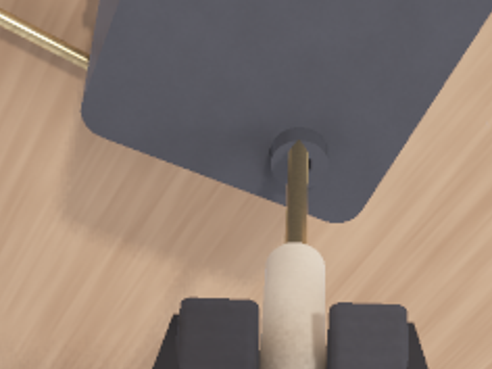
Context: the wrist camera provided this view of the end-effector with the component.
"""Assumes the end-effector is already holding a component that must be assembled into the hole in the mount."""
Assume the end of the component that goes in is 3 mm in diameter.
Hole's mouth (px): (299, 165)
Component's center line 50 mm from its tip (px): (293, 333)
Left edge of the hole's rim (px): (287, 165)
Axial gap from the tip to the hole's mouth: 2.7 mm
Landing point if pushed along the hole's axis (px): (298, 129)
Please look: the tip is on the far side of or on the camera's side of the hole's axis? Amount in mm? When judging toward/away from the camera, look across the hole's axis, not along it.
Camera's side, 6.6 mm
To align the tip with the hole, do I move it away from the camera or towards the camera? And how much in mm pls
Away, 6.6 mm
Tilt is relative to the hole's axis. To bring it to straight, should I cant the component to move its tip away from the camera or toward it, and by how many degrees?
Tip toward the camera, 9.9°
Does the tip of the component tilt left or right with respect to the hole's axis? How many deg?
Right, 1.5 deg
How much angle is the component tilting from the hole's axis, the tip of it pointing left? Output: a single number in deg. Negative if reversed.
-1.5
